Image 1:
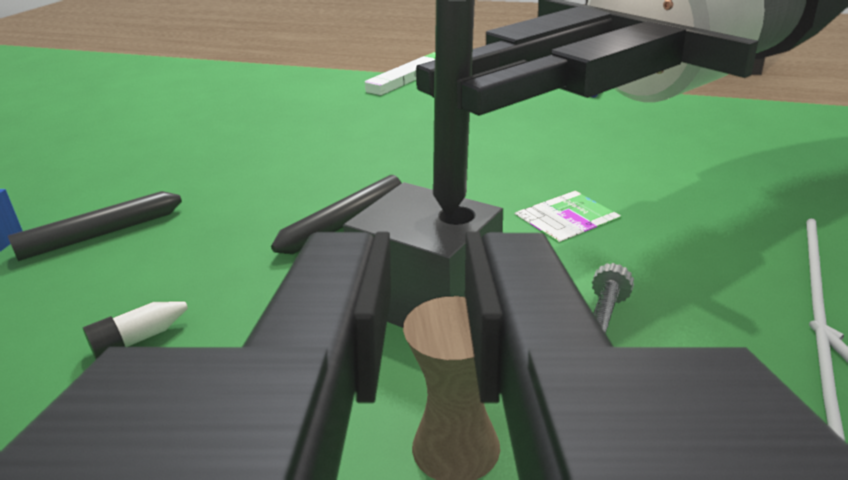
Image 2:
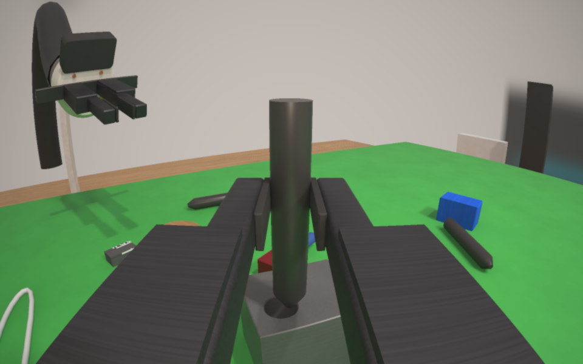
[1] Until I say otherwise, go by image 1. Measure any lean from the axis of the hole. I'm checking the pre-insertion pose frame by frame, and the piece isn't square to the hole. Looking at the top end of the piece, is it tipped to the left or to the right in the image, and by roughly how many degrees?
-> To the right, about 3°
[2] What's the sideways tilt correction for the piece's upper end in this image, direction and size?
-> Left, 3°
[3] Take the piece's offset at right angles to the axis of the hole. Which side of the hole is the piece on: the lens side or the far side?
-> the far side
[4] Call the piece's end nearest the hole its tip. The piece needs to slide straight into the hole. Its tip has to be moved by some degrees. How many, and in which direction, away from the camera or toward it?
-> 3 degrees, away from the camera.
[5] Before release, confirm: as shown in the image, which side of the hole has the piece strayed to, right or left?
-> Left
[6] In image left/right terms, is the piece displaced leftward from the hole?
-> Yes
